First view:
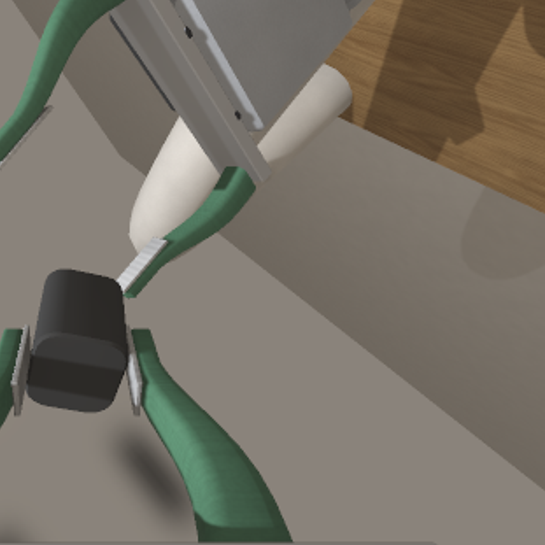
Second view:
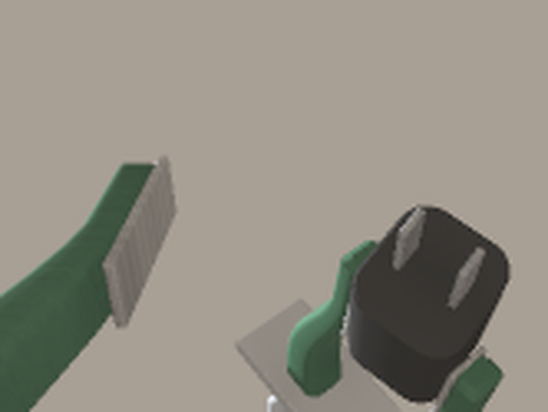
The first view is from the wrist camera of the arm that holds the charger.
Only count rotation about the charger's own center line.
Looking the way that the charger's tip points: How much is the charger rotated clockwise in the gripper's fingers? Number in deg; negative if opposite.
12

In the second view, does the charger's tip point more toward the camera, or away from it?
Toward

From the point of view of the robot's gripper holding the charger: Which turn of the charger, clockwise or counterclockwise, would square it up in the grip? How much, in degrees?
Counterclockwise, 12°
